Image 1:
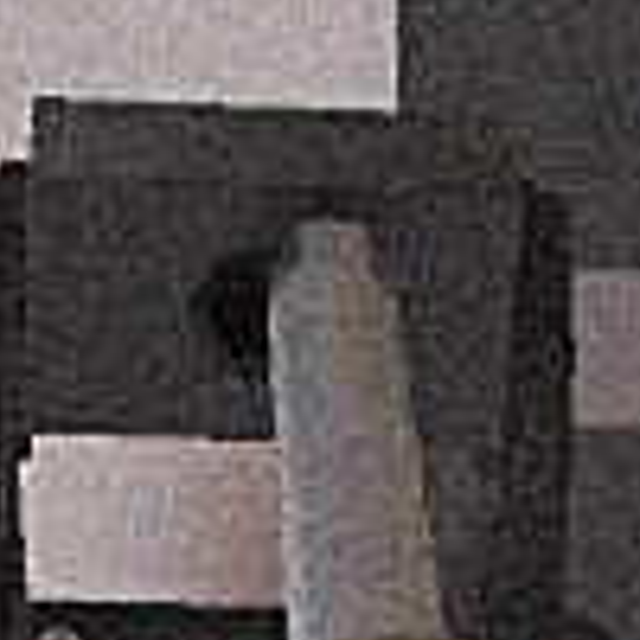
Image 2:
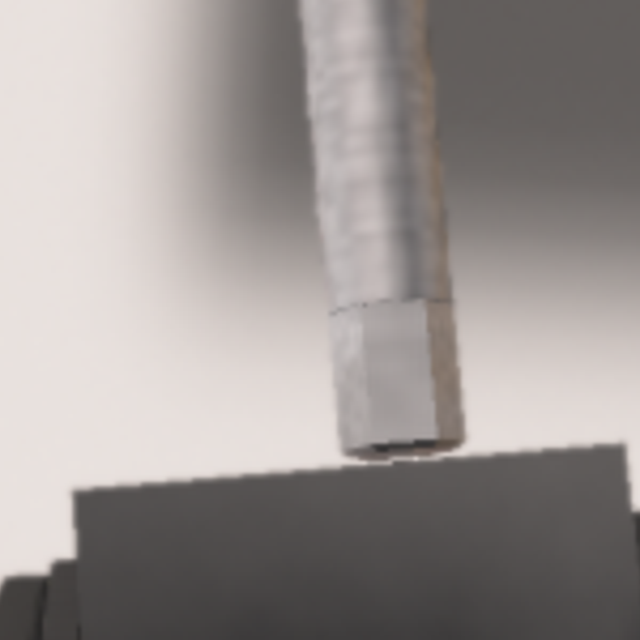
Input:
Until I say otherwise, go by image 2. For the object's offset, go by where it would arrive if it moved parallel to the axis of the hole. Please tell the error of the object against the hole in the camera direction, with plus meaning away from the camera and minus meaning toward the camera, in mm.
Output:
+4 mm
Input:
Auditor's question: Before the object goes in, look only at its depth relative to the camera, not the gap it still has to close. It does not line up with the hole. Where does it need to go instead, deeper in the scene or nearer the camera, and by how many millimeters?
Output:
Nearer the camera, 4 mm
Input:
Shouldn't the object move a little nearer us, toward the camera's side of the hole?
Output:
Yes
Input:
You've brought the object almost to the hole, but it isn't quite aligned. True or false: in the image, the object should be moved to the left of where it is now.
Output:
True
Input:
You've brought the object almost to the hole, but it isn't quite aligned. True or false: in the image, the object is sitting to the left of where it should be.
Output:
False
